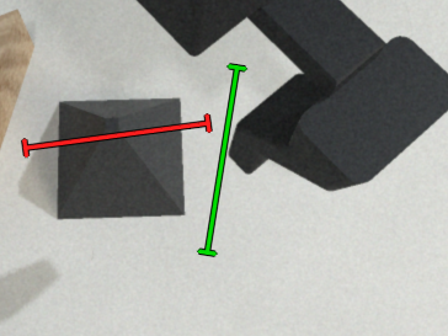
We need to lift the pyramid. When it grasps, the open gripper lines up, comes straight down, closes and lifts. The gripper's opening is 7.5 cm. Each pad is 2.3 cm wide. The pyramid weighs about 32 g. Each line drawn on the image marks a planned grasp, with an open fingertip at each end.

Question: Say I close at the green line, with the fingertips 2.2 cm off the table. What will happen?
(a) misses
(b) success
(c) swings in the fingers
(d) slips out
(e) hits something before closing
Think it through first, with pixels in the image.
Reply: Open fingertips: (207, 252) and (237, 67)
Way in: clear.
Between the pads: nothing. They close 1.6 cm to the side of it.
Answer: a
